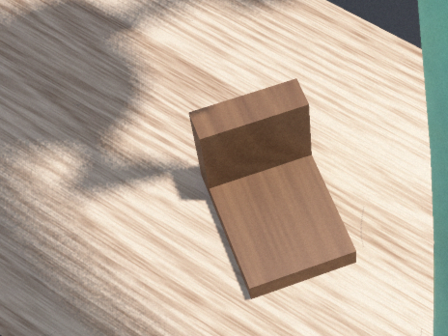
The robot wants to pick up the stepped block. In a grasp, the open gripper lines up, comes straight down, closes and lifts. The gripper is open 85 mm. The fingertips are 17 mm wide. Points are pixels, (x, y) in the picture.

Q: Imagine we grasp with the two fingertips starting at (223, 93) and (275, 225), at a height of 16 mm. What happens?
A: It's held firmly, and lifts cleanly.
